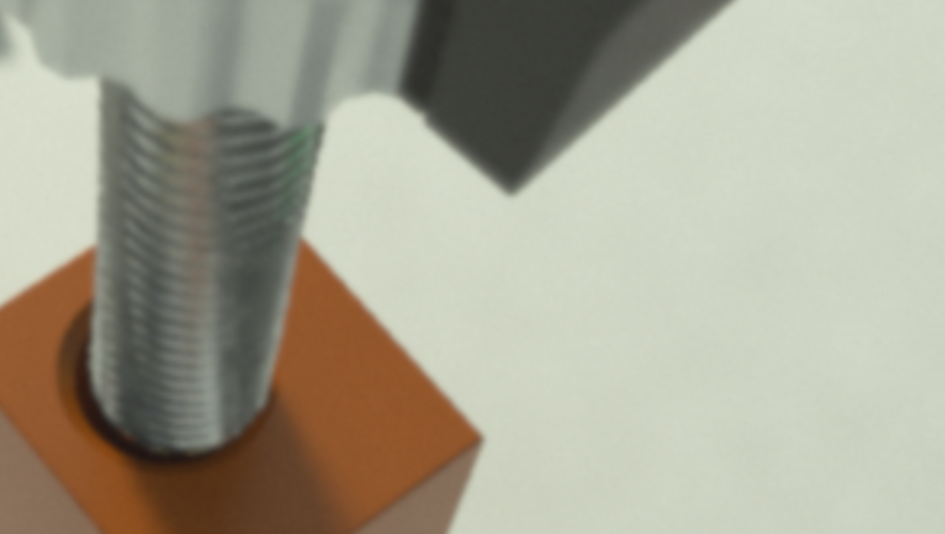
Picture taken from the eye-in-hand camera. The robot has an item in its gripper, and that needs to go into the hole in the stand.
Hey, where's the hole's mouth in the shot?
(167, 371)
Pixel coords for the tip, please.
(180, 374)
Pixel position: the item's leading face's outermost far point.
(187, 300)
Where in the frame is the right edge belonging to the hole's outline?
(261, 380)
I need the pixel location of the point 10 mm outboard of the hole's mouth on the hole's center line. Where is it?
(171, 330)
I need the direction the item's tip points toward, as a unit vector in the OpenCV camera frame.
[-0.05, 0.37, 0.93]
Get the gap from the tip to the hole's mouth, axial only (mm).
1.9 mm
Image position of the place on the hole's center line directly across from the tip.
(168, 364)
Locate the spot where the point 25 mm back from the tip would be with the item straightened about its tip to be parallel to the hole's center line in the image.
(191, 265)
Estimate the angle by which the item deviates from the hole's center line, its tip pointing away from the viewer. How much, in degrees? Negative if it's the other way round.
6
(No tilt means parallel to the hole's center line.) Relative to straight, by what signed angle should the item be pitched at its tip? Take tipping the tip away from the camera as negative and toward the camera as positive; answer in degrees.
+6°
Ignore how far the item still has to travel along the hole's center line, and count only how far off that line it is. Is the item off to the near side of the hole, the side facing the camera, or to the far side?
near
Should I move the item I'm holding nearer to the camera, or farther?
I should move it farther.
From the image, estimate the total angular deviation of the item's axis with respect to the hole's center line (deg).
6°
